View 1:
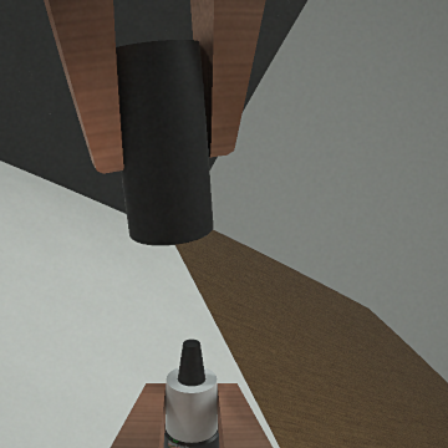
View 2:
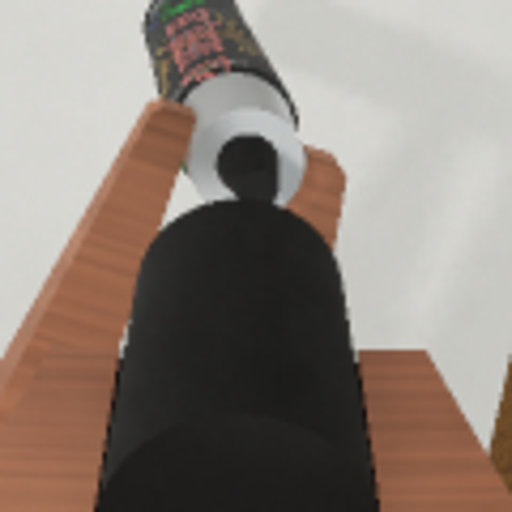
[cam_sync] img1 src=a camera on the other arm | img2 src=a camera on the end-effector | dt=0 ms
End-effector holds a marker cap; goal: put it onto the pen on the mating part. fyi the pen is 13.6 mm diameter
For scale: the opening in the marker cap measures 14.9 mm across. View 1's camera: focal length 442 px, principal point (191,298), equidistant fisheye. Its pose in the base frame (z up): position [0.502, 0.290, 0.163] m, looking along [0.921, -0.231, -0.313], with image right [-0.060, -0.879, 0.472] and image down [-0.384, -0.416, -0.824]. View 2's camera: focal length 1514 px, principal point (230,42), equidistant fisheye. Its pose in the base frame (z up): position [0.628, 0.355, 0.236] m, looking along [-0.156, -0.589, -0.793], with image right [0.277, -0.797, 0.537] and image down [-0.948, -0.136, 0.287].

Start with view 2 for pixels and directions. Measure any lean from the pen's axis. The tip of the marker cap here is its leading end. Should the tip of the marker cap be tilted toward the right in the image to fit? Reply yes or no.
no
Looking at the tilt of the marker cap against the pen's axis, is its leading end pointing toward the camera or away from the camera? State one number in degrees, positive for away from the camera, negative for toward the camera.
-1
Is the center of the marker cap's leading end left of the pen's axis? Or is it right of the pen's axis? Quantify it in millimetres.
5 mm left
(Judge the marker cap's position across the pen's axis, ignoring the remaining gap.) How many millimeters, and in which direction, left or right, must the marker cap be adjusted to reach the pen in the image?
5 mm, right
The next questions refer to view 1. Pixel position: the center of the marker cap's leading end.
(171,231)
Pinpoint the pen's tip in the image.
(191,343)
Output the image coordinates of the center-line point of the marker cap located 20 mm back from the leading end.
(161,133)
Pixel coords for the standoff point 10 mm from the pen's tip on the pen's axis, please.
(191,303)
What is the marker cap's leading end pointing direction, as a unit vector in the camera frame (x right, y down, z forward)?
[0.08, 0.88, 0.46]
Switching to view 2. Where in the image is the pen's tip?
(258,190)
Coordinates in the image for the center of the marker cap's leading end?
(239,294)
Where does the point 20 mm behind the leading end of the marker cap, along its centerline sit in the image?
(238,407)
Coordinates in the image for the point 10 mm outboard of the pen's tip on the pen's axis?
(270,220)
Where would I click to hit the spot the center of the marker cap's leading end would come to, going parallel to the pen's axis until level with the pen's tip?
(211,200)
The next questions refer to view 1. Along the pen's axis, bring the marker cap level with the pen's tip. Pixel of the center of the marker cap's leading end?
(173,348)
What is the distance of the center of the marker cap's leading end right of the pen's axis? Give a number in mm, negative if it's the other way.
-4
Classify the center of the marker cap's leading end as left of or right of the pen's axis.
Left
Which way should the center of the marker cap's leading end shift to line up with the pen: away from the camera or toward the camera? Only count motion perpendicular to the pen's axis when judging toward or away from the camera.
Away
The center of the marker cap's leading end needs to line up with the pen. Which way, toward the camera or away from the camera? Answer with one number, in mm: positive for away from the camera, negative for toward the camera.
2
